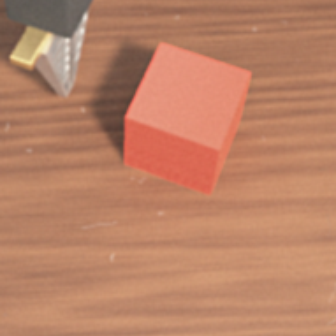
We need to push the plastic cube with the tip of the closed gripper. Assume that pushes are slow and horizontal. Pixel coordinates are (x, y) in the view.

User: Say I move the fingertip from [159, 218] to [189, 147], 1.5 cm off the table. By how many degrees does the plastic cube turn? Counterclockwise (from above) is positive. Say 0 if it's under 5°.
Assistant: 7
